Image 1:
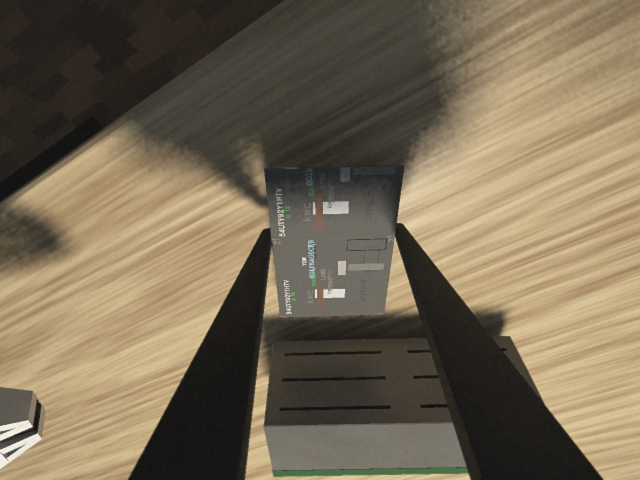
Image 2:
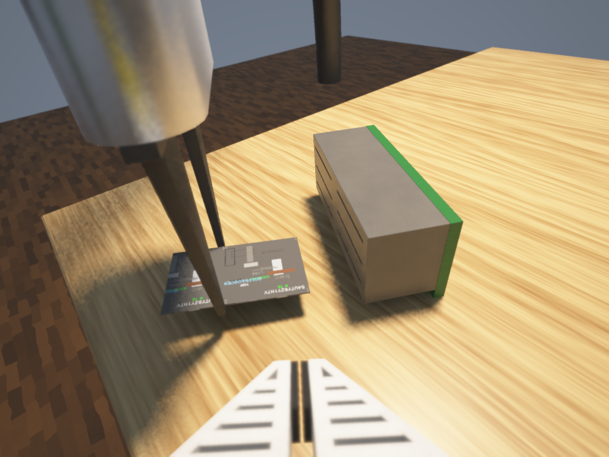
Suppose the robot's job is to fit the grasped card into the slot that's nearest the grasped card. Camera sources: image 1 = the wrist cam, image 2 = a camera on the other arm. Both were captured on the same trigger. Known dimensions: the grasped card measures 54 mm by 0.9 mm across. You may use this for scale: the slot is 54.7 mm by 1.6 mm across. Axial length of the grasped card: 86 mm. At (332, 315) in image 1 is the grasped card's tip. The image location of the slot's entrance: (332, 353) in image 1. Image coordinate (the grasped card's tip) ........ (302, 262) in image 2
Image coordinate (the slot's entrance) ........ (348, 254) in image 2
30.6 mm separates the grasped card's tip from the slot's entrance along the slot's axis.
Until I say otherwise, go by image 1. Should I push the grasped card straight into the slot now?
No. Tilt the grasped card's tail end 2° away from the viewer, pivoting on its tip. Then guide it straight in.
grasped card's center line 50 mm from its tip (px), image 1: (333, 240)
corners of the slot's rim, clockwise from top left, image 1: (285, 353), (379, 351), (380, 353), (285, 355)
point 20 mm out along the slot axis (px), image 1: (332, 329)
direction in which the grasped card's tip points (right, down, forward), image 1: [0.01, 0.79, 0.61]
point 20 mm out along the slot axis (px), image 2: (318, 259)
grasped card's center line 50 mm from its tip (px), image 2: (225, 273)
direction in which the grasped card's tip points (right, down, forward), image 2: [0.99, -0.13, 0.11]
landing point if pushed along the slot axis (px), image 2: (348, 254)
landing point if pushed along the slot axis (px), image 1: (332, 353)
